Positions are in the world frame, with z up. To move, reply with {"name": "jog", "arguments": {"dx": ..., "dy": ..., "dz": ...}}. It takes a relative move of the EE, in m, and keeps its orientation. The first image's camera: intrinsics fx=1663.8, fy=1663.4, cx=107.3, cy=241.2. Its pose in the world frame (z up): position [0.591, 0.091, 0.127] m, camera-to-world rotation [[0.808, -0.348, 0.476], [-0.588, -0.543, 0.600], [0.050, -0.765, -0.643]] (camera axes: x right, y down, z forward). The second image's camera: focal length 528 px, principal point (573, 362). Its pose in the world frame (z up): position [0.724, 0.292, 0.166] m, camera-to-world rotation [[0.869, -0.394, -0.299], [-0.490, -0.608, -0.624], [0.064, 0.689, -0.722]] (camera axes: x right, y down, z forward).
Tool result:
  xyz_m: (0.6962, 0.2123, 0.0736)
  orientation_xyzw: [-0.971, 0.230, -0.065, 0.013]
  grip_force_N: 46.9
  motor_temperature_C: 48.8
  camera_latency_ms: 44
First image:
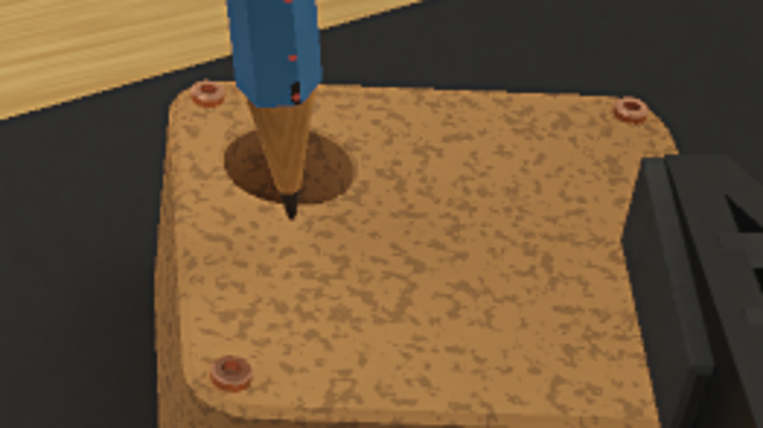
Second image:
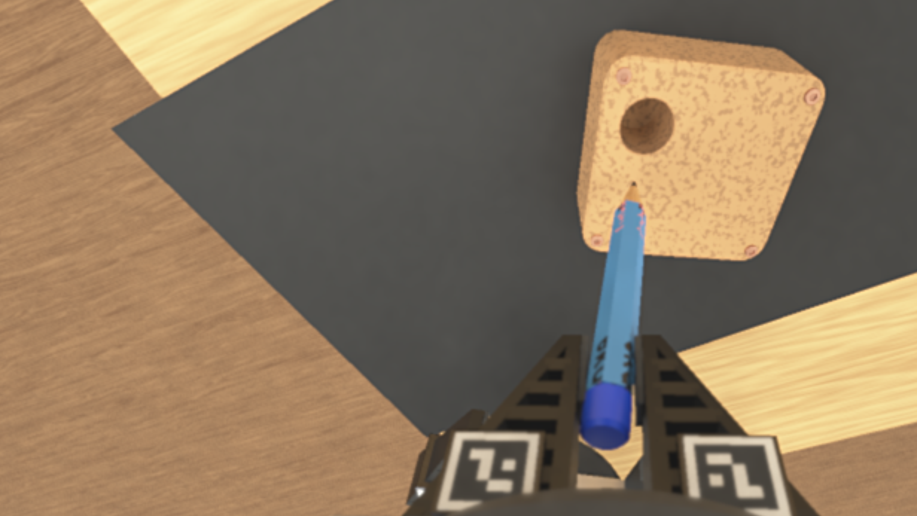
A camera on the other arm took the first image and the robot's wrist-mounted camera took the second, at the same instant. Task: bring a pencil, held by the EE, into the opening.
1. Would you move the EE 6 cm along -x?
{"name": "jog", "arguments": {"dx": -0.0600, "dy": 0.0000, "dz": 0.0000}}
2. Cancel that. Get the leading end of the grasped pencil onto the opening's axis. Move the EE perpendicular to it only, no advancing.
{"name": "jog", "arguments": {"dx": 0.0113, "dy": 0.0128, "dz": 0.0000}}
